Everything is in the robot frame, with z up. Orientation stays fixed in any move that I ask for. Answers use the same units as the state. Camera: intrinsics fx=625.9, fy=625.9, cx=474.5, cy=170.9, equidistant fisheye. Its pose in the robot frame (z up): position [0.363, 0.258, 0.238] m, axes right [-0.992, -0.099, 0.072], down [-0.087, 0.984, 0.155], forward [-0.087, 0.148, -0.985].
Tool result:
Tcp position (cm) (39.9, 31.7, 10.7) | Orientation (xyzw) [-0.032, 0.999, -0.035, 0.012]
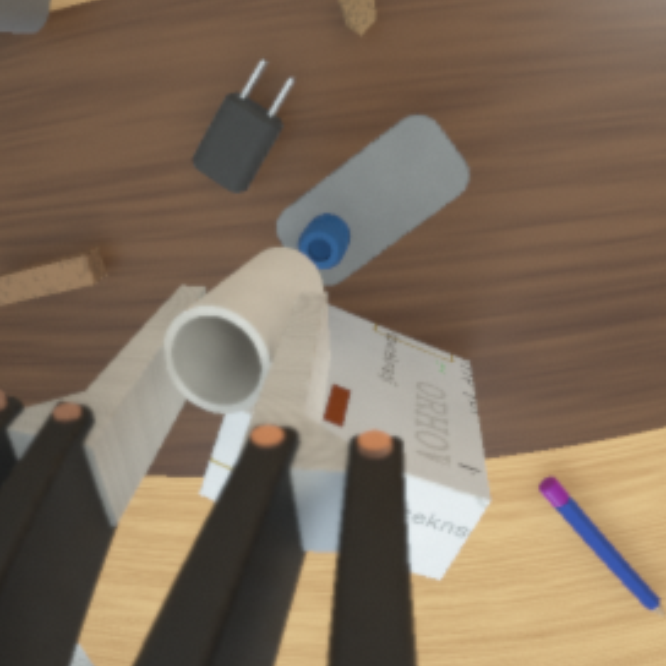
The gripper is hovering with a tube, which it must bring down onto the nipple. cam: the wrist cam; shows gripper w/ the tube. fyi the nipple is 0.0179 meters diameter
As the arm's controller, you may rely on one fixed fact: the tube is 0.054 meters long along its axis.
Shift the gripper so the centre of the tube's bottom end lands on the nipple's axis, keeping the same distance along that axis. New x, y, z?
(39.9, 32.4, 10.7)
